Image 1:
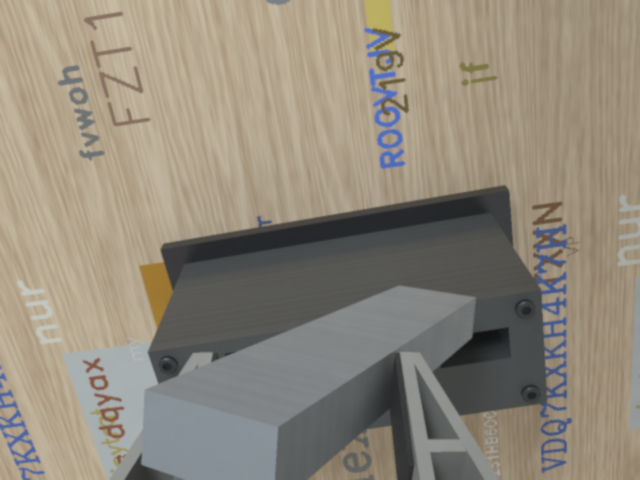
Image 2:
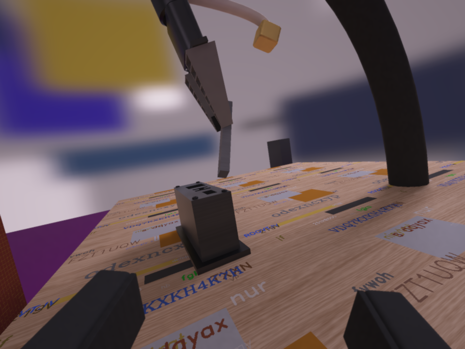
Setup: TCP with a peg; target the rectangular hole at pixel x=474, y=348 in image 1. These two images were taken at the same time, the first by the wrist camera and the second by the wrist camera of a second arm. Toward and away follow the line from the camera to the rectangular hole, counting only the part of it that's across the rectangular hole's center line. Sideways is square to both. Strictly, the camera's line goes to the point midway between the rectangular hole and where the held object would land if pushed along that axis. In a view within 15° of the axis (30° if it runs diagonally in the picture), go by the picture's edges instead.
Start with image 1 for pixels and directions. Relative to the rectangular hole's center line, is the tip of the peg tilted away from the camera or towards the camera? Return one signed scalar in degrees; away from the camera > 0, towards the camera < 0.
+27

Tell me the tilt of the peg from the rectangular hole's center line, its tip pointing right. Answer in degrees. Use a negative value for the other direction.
+18

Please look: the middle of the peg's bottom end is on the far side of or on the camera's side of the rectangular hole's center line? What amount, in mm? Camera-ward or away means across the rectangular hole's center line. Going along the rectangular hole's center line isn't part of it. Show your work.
Image 1: tip at (434, 310), rectangular hole at (474, 348)
Image 2: tip at (223, 174), rectangular hole at (209, 192)
Let g be the gap along the axis, d the offset away from image 1's camera, and s the offset to the right in image 1
s ≈ -7.3 mm
In image 1 it looks -13.5 mm out along the axis: 0.58 g + 0.82 d + 0.02 s = -13.5
In image 2 it looks 18.4 mm out along the axis: 0.98 g - 0.09 d - 0.17 s = 18.4
Solving: g = 15.0 mm, d = -26.9 mm
=> camera's side, 26.9 mm

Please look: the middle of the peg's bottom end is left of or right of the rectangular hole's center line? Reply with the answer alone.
left

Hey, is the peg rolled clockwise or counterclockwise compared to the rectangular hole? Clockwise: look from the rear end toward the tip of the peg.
clockwise

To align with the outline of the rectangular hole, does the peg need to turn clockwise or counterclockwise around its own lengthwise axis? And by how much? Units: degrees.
counterclockwise, 10°

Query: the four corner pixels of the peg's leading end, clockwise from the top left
(399, 285), (475, 297), (471, 337), (396, 323)

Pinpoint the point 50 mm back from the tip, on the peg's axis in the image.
(368, 350)

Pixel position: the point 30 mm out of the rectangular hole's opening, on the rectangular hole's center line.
(497, 407)

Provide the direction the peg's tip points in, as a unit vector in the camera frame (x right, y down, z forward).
[0.45, -0.07, 0.89]

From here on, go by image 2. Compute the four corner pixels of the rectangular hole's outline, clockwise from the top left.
(201, 192), (211, 189), (217, 192), (207, 194)

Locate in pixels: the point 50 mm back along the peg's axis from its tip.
(225, 140)

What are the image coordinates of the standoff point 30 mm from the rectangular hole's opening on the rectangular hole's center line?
(204, 166)

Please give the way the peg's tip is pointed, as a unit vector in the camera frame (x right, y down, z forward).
[-0.03, 0.91, -0.41]

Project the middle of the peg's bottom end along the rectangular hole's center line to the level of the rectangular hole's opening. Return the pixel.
(225, 186)

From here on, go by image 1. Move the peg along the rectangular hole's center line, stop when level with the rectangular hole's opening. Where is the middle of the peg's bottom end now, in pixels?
(426, 286)

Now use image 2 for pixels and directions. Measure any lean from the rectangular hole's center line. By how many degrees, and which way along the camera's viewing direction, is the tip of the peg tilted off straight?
30° toward the camera

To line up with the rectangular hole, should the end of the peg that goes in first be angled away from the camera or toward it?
away

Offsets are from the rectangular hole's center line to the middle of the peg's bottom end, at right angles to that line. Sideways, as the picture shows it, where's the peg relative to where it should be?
Too far right

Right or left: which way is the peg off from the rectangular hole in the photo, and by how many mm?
Right, 19.8 mm
